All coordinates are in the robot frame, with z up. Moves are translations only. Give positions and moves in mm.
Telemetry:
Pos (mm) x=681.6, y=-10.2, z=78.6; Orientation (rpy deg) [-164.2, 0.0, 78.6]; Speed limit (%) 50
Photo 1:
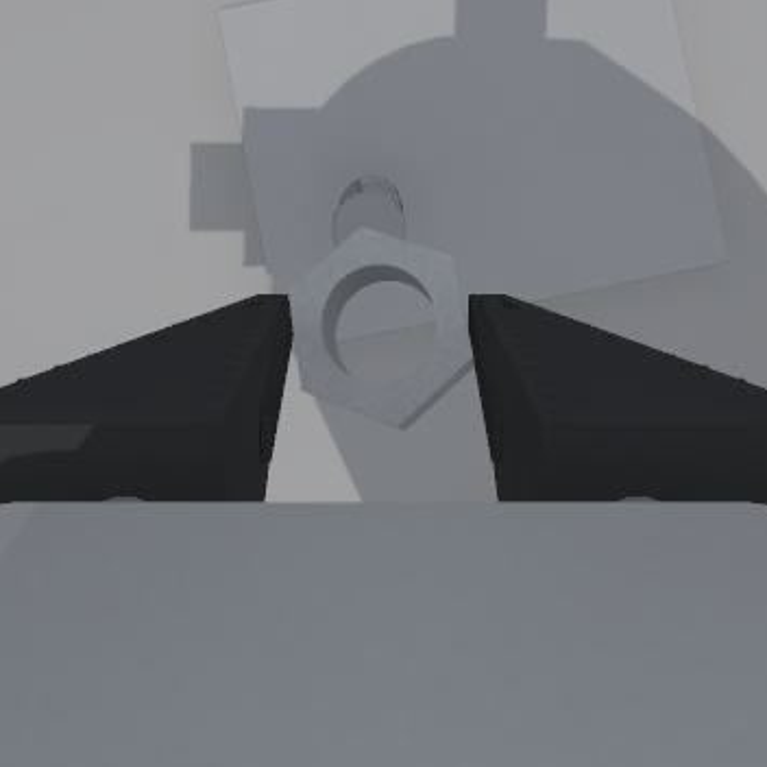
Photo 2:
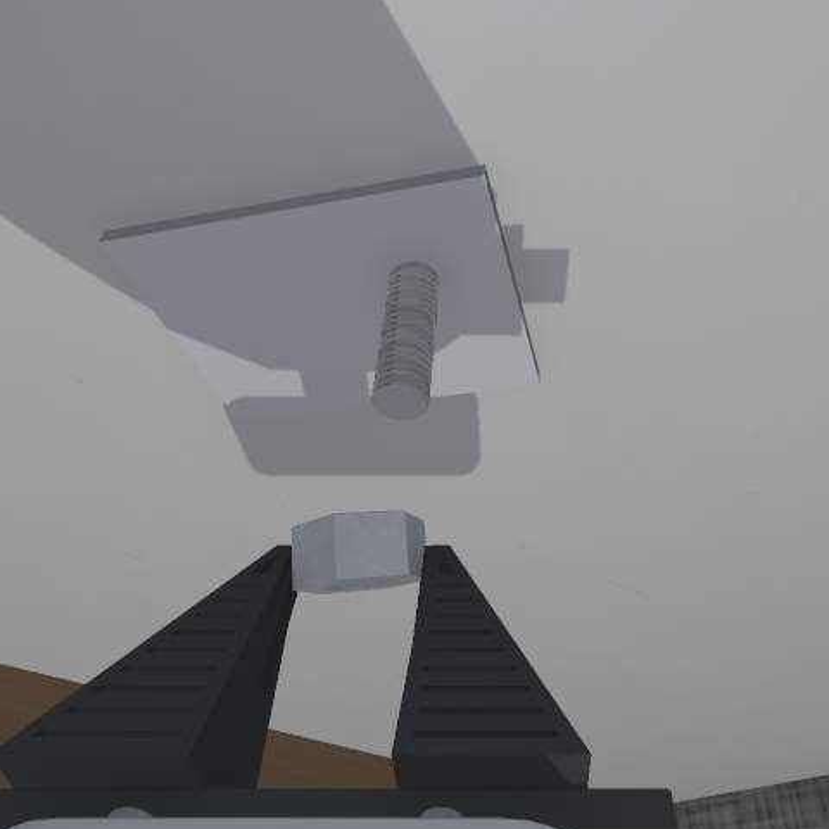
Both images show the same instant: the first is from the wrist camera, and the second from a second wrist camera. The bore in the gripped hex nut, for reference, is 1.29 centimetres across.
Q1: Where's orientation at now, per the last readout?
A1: [-164.2, 0.0, 78.6]

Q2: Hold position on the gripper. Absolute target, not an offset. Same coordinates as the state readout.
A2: x=681.6, y=-10.2, z=78.6
